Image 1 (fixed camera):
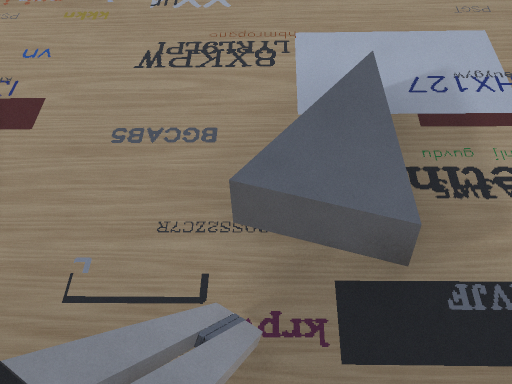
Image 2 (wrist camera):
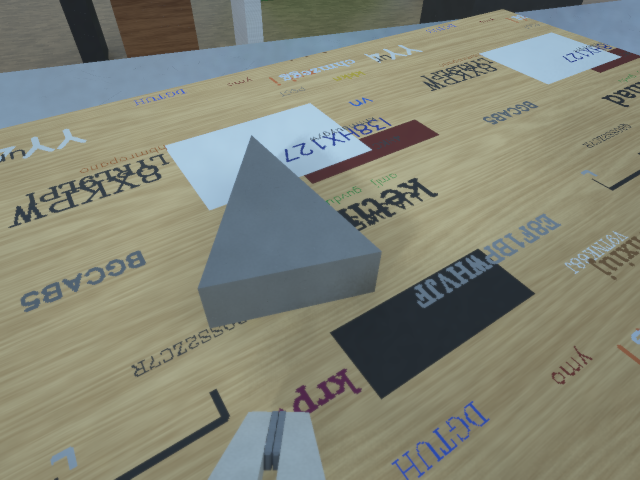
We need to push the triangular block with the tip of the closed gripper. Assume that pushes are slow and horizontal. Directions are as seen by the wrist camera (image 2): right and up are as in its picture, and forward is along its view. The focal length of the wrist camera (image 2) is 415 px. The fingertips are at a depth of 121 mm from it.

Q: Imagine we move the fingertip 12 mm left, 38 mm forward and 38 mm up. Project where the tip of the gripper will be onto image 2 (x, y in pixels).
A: (256, 277)

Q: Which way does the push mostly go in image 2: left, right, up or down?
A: up

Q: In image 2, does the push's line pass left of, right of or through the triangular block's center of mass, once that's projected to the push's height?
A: Left of it

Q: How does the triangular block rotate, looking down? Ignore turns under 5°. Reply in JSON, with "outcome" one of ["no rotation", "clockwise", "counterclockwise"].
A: {"outcome": "clockwise"}
